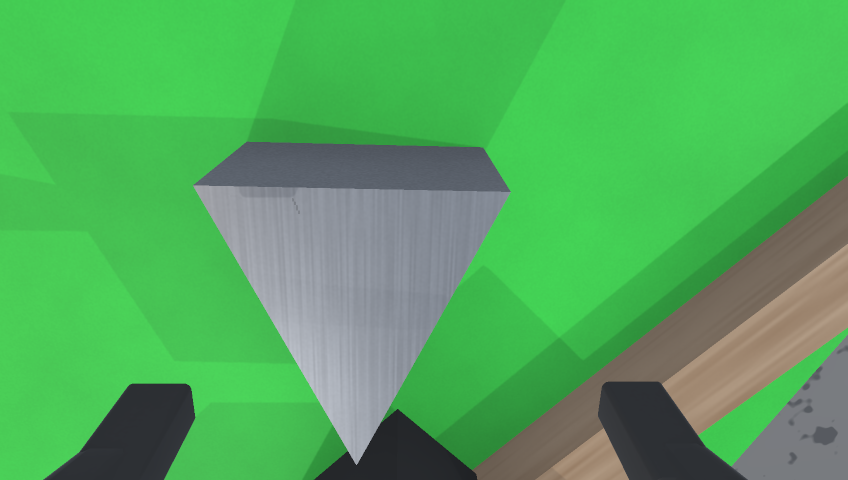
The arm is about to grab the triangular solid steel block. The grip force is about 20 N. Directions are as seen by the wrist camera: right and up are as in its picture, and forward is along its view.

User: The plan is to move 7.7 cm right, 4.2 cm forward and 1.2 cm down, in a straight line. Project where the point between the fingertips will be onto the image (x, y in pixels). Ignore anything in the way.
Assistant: (715, 404)

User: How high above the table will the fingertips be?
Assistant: 4.0 cm

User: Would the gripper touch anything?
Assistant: No
